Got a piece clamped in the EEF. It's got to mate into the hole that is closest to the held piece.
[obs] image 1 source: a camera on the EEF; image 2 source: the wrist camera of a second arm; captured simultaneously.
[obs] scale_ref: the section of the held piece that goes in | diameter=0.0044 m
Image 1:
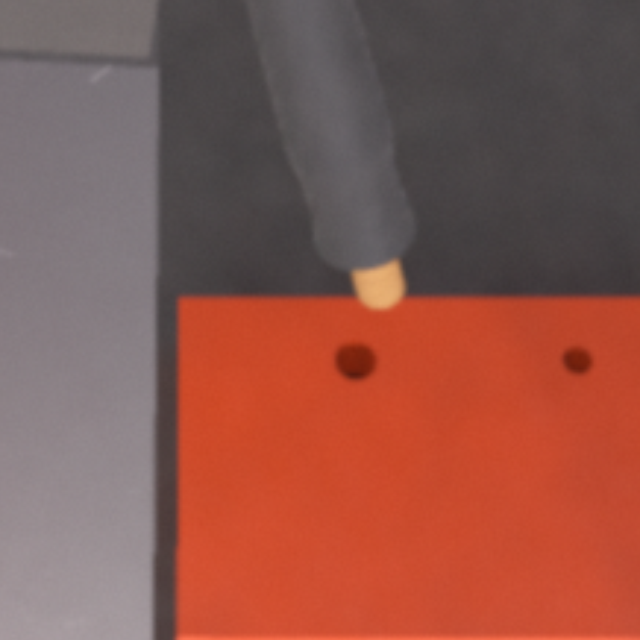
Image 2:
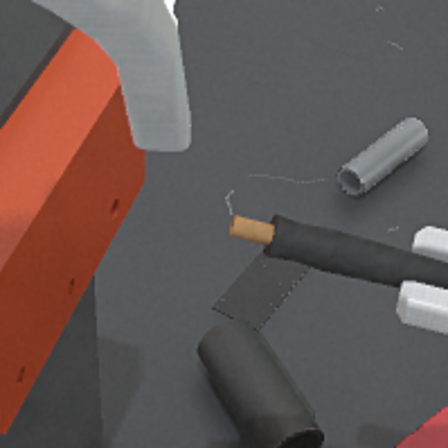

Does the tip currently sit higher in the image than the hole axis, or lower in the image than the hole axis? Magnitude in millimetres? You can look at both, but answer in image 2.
2.7 mm higher

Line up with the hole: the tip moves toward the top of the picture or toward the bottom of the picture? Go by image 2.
Down

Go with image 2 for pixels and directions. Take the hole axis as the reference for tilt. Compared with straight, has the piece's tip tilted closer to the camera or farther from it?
Closer to the camera.

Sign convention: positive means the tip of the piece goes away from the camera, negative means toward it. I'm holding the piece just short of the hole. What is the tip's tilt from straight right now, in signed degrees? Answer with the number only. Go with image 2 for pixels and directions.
-20

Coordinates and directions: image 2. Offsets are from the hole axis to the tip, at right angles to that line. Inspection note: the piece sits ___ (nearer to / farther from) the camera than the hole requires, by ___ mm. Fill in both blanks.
Nearer to, 3.4 mm
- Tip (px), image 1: (381, 291)
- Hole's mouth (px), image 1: (355, 360)
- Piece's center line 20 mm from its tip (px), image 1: (340, 146)
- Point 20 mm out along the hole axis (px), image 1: (369, 278)
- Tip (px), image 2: (232, 225)
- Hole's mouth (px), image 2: (114, 209)
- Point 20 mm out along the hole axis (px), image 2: (203, 231)
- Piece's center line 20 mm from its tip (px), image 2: (322, 248)
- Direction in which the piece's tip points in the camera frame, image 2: [-0.95, -0.24, -0.21]
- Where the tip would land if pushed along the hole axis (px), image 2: (113, 196)
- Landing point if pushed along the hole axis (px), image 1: (361, 397)

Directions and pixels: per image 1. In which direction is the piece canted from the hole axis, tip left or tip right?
Right

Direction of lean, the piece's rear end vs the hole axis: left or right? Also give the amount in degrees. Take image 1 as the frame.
17° left
